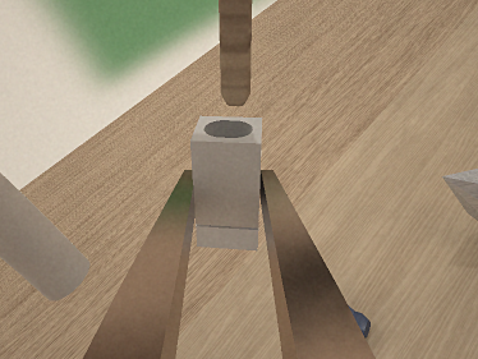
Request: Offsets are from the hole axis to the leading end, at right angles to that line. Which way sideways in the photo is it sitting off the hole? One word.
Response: right
